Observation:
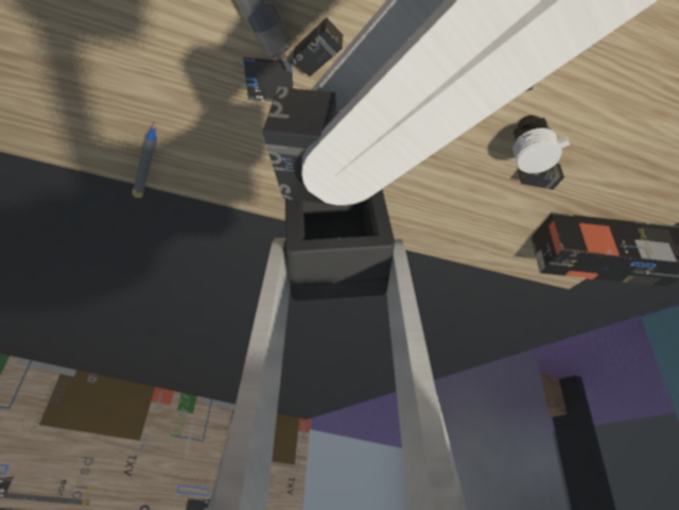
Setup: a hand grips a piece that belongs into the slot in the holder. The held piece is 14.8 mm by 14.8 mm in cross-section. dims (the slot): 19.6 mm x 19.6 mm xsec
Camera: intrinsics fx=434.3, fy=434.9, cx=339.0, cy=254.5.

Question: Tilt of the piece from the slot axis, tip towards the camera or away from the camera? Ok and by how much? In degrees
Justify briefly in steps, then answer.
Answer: Tip at (312, 181)
20 mm back along its center line: (303, 135)
If it were straight, that would be at (309, 121)
The difference has a component of 11.1 px towards the camera
At about 2.19 px/mm, that's 11.1 / 2.19 = 5.1 mm
Its tail end leans asin(5.1 / 20) = 15° that way, so its tip points away from the camera
So: away, 15 degrees

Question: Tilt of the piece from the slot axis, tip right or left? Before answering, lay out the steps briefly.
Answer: Tip at (312, 181)
20 mm back along its center line: (303, 135)
If it were straight, that would be at (309, 121)
The difference has a component of 5.8 px left
At about 3.85 px/mm, that's 5.8 / 3.85 = 1.5 mm
Its tail end leans asin(1.5 / 20) = 4° that way, so its tip points right
So: right

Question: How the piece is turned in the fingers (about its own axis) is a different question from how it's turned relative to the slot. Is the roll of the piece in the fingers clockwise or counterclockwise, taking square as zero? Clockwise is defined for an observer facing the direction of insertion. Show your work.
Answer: Across its tip, its midline runs from (288, 178) to (336, 184)
Square in the fingers, that would run from (287, 184) to (337, 178)
So it's rolled about 17° clockwise
So: clockwise

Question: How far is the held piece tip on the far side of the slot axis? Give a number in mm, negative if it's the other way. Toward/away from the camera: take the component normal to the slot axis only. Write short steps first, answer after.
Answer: Tip at (312, 181), slot at (336, 210)
Gap along the axis ≈ 4.1 mm
Pushed straight in, it lands at (312, 191)
Its miss has a component of 19.6 px away from the camera
Scale that way ≈ 2.26 px/mm
Offset = 19.6 / 2.26 = 8.7 mm
So: 8.7

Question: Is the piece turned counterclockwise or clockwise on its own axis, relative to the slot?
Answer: clockwise

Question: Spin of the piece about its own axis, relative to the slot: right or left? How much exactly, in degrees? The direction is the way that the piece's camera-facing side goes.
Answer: left, 16 degrees

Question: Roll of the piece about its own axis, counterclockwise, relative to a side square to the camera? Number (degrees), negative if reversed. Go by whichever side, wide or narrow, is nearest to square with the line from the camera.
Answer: -21

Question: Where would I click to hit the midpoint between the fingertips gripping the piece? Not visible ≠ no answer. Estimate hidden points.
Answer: (314, 164)

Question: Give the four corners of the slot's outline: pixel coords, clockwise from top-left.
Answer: (301, 190), (365, 187), (374, 233), (304, 237)

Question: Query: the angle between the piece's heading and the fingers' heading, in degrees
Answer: 51 degrees

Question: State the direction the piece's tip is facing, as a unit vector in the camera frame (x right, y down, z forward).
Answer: [0.05, 0.44, 0.90]

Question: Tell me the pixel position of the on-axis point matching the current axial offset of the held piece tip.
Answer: (336, 200)
